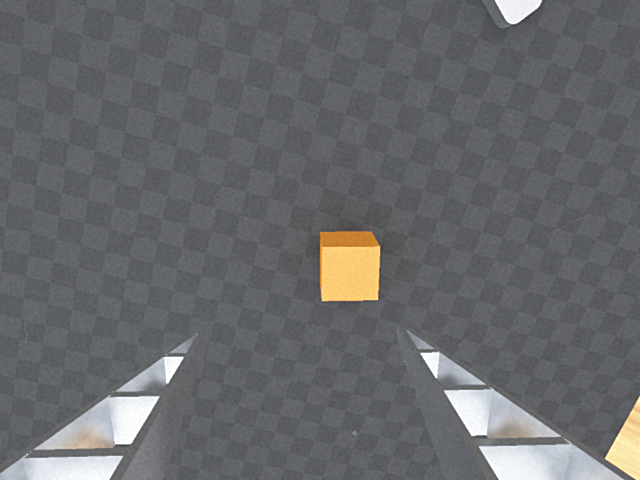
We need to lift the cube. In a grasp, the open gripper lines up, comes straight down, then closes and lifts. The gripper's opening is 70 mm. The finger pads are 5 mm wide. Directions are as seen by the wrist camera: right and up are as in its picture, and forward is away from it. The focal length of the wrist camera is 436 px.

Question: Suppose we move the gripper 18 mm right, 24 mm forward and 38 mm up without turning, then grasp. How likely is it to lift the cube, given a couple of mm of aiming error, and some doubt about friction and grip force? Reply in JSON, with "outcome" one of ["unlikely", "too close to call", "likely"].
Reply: {"outcome": "too close to call"}

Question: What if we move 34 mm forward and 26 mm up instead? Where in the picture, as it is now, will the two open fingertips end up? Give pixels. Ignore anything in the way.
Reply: (227, 258) and (383, 257)

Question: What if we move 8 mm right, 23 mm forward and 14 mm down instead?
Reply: (240, 356) and (405, 353)

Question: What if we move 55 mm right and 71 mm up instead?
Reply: (356, 141) and (542, 141)

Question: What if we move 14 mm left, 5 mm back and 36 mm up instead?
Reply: (165, 235) and (361, 233)

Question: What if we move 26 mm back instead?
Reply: (186, 351) and (410, 348)
